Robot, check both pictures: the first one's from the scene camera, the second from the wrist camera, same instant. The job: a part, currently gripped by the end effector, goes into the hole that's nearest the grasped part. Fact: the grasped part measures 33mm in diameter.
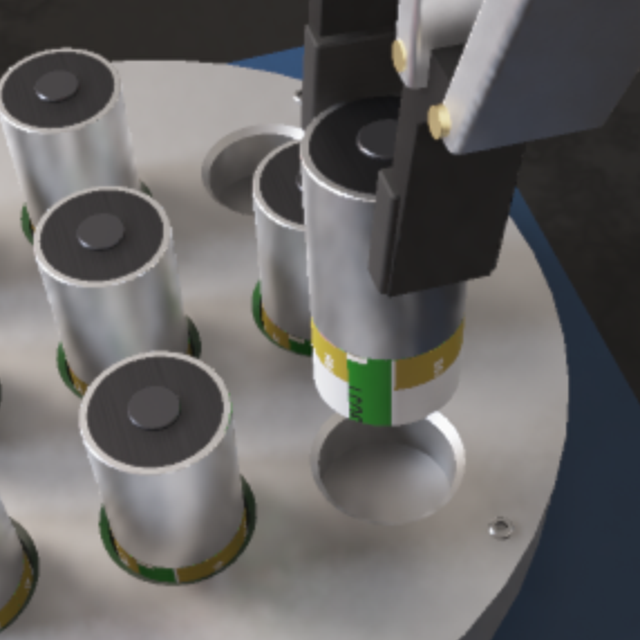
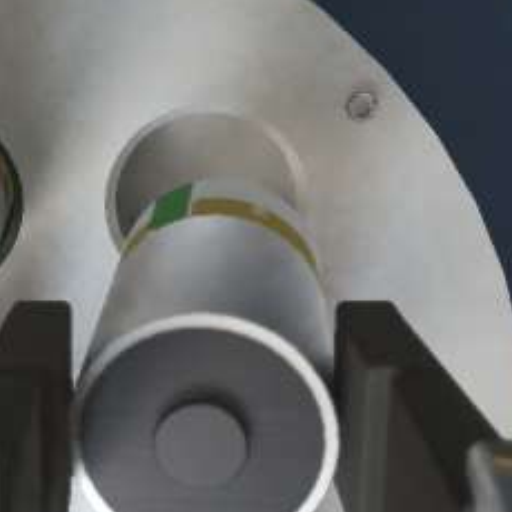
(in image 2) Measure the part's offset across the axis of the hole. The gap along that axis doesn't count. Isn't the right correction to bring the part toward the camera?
Yes
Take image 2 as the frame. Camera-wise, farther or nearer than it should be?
Farther
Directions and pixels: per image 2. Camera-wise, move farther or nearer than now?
Nearer
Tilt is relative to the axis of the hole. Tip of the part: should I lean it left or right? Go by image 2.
Left.
